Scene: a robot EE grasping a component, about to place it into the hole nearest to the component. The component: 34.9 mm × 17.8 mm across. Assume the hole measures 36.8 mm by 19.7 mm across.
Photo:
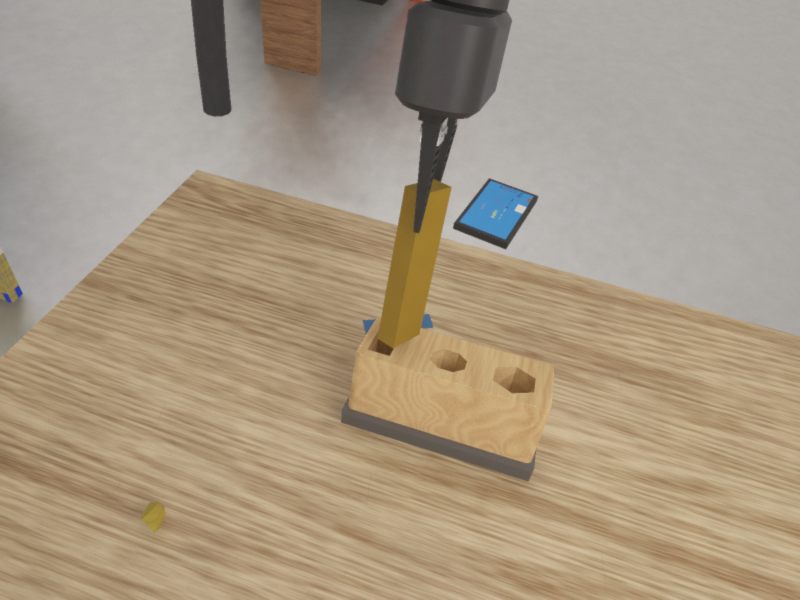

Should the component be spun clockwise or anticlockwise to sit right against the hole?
anticlockwise
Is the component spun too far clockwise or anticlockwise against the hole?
clockwise
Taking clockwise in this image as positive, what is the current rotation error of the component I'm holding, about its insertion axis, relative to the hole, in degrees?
+25°
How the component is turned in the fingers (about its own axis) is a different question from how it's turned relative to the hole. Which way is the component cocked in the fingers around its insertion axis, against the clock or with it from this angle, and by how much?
With the clock, 25°
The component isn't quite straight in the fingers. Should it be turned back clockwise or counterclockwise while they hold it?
It should be turned back counterclockwise, 25 degrees.
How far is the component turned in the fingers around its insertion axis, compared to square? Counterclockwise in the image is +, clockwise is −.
-25°
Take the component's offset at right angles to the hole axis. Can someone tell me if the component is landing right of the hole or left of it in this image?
It's landing right of it.
